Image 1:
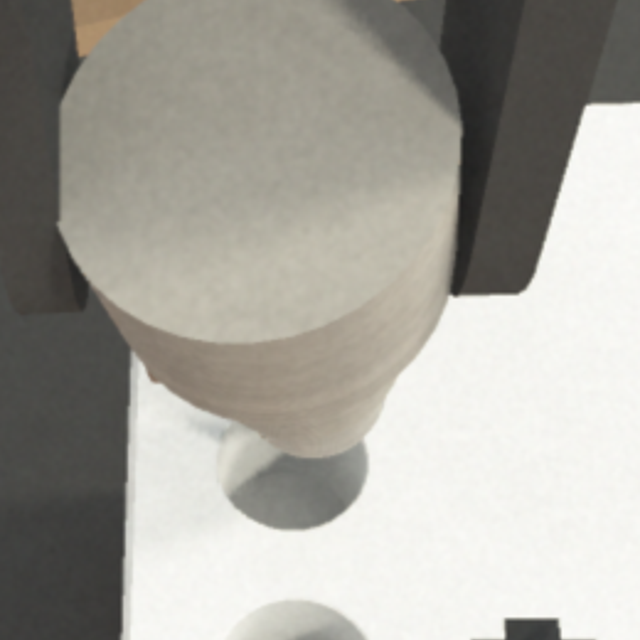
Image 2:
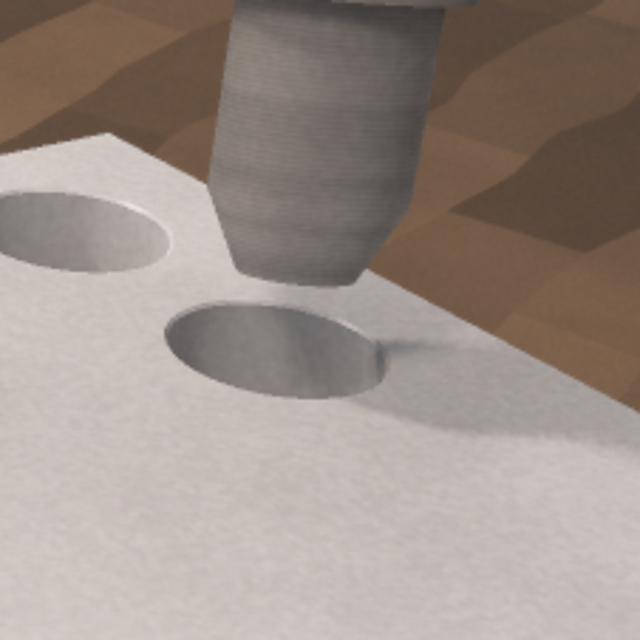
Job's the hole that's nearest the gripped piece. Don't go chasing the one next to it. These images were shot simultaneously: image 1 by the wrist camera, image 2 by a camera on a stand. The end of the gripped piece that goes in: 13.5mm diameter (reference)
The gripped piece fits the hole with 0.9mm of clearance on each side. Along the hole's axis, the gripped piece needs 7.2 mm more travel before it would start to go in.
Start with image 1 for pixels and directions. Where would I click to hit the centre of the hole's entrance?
(291, 460)

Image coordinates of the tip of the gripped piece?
(319, 405)

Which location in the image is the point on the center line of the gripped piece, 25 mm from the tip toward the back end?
(294, 313)

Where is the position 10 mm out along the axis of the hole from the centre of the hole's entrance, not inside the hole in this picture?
(294, 415)

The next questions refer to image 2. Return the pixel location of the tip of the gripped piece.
(295, 274)

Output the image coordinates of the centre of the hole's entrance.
(276, 347)

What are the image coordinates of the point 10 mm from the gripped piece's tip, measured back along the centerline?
(319, 127)

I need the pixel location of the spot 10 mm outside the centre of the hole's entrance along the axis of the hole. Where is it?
(305, 216)

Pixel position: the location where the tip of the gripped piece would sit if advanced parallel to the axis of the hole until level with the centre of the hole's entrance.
(274, 368)

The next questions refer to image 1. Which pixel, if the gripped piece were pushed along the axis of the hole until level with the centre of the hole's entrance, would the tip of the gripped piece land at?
(316, 439)

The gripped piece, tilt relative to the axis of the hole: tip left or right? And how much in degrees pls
6.6° right

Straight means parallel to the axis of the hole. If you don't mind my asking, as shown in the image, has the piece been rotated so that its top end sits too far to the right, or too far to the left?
Its top end sits 6.6° too far to the left.

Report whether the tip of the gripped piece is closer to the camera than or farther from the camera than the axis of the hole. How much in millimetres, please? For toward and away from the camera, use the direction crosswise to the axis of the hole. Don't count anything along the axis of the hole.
2.7 mm farther

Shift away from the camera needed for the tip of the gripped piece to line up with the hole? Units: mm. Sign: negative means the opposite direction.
-2.7

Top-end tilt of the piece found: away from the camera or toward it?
The top end is tilted 11.6° toward the camera.

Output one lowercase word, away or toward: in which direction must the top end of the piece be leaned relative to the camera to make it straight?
away
